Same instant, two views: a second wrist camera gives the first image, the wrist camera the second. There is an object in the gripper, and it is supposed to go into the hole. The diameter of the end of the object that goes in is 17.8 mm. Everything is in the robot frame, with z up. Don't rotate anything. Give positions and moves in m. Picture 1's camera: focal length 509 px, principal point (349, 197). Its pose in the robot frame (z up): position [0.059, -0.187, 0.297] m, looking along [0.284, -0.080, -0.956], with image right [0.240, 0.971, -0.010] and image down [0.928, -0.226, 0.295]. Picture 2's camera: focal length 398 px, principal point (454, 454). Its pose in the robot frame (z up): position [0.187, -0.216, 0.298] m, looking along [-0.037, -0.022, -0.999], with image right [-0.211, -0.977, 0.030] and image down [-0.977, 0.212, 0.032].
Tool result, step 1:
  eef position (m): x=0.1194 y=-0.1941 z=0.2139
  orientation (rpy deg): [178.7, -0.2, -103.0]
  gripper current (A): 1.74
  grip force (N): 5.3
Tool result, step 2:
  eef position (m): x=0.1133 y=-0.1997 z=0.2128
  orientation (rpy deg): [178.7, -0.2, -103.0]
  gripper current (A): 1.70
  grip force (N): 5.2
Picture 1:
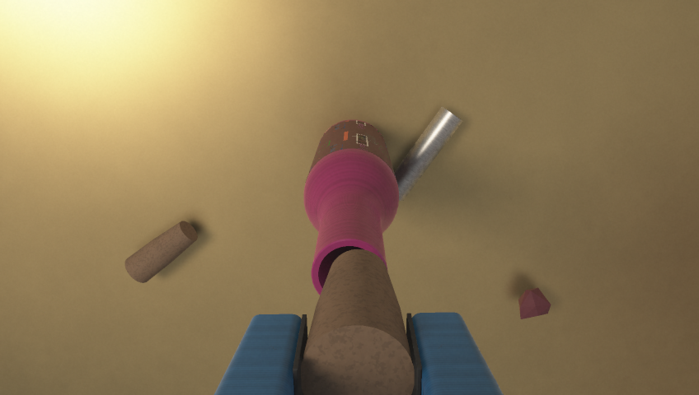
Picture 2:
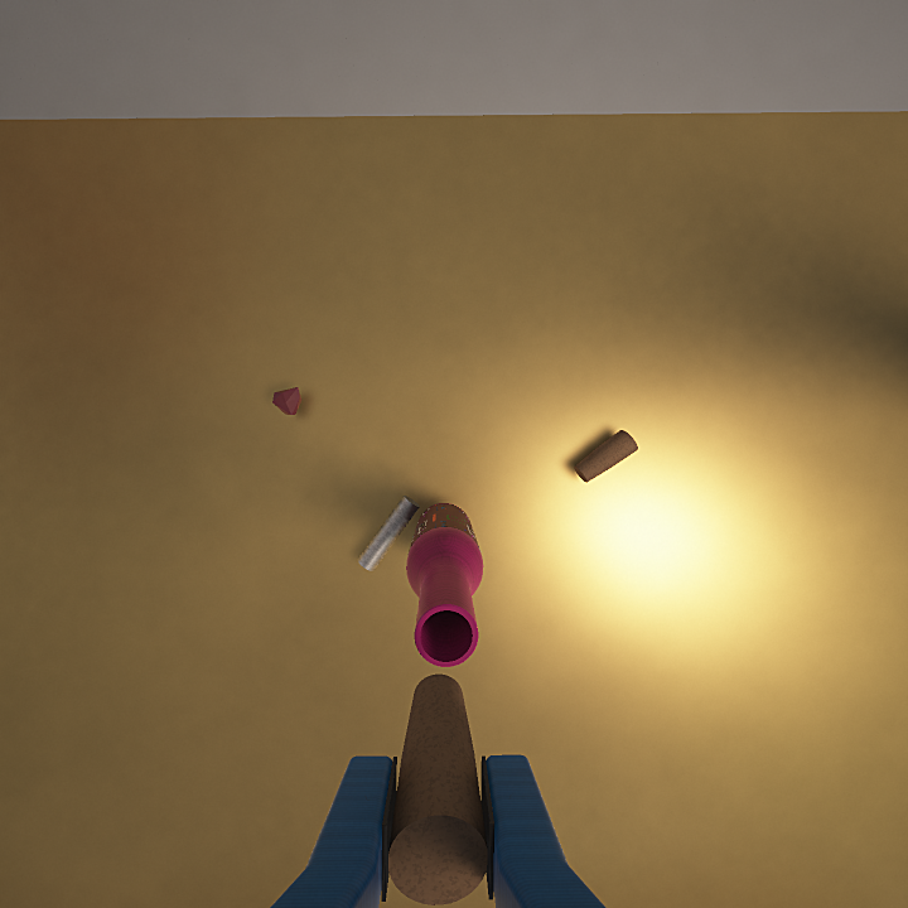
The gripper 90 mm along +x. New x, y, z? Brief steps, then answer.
Now at x=0.1133 y=-0.1997 z=0.2128
Move by x=0.0900 y=0.0000 z=0.0000
x: 0.1133 + 0.0900 = 0.2033
y: -0.1997 + 0.0000 = -0.1997
z: 0.2128 + 0.0000 = 0.2128
So: x=0.2033 y=-0.1997 z=0.2128
